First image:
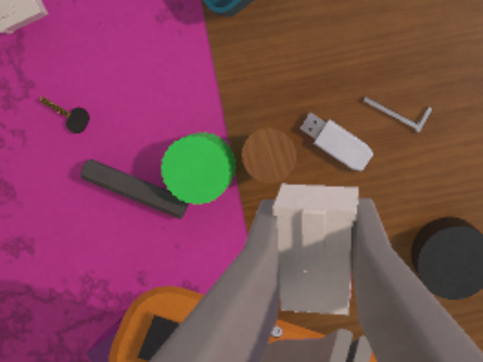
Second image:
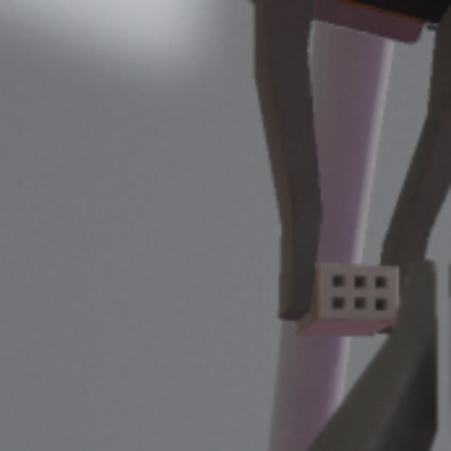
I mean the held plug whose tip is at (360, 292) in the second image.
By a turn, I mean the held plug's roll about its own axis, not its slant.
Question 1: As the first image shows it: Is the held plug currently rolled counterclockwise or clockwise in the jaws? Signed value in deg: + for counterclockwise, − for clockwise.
-7

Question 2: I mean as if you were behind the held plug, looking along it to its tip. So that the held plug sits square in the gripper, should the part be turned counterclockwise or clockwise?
Counterclockwise

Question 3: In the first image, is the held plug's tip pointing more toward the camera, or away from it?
Away

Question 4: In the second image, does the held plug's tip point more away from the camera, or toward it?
Toward
